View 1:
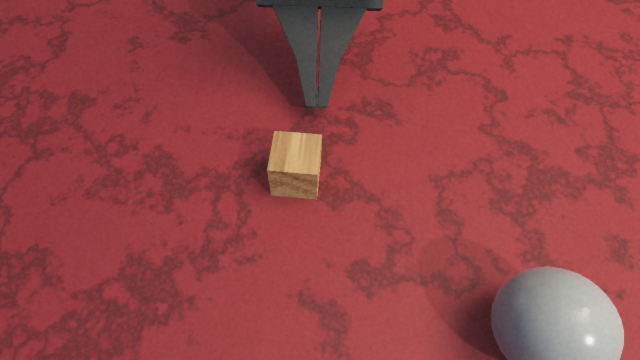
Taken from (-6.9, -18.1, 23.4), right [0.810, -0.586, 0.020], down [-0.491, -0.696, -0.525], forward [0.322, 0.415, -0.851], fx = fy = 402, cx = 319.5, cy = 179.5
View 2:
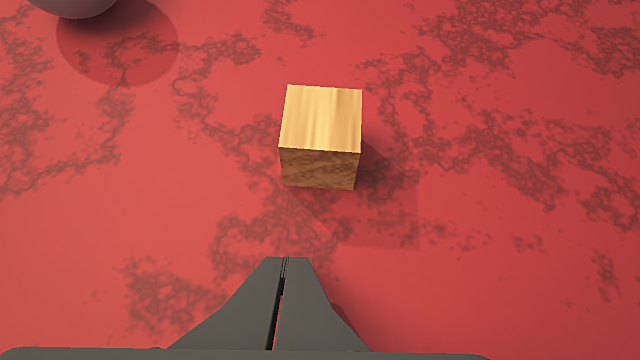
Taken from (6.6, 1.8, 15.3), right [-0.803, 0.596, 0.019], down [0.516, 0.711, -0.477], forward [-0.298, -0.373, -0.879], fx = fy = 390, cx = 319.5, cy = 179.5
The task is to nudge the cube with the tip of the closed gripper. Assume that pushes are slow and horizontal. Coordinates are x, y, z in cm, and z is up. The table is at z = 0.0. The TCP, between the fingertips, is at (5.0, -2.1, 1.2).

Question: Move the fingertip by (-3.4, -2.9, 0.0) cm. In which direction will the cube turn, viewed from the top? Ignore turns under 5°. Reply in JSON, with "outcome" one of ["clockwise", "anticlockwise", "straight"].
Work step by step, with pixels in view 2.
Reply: The push goes from (286, 264) to (316, 162).
In view 2, it goes mostly up.
The center of mass is at (321, 139).
The push's line passes through the center of mass.
Pushing up, through the center of mass, slides it with almost no turn.
Answer: {"outcome": "straight"}

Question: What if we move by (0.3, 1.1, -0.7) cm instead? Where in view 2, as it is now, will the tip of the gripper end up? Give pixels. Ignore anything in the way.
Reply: (296, 298)
